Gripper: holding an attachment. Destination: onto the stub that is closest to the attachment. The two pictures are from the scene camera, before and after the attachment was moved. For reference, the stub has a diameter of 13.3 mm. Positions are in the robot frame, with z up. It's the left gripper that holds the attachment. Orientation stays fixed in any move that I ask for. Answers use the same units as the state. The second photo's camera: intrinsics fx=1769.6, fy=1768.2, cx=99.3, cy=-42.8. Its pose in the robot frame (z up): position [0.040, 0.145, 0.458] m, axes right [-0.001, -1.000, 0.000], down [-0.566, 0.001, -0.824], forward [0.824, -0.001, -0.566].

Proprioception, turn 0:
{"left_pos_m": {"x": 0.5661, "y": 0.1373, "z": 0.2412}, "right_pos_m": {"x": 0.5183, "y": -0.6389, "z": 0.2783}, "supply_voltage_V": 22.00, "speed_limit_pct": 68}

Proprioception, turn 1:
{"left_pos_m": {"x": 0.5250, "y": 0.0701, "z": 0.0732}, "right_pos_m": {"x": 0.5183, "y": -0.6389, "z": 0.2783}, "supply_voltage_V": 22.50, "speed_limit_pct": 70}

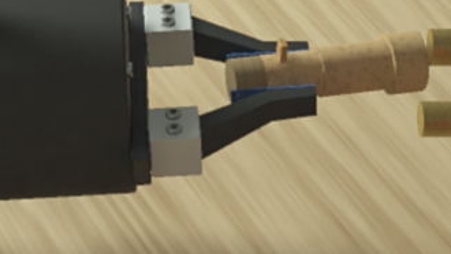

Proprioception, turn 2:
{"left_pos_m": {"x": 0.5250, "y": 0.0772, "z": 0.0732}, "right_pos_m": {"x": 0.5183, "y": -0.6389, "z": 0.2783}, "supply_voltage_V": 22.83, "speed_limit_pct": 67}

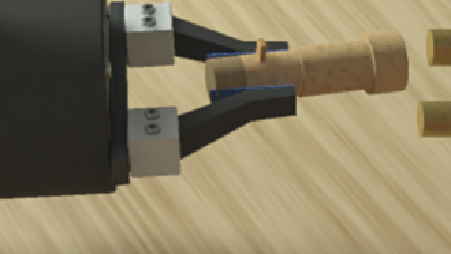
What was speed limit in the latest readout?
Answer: 67%
